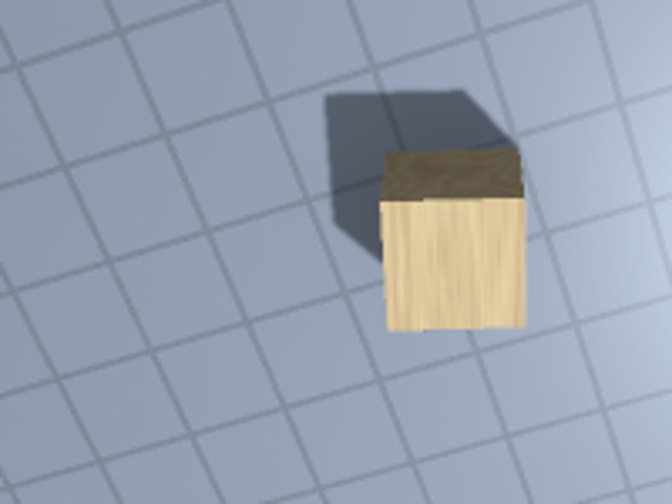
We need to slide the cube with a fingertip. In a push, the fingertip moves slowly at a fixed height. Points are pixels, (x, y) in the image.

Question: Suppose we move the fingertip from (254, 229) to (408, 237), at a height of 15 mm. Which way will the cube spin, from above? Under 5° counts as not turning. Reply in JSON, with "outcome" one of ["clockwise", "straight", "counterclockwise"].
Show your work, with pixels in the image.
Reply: In the image, it goes mostly right.
The center of mass is at (454, 237).
The push's line passes through the center of mass.
Pushing right, through the center of mass, slides it with almost no turn.
Answer: {"outcome": "straight"}
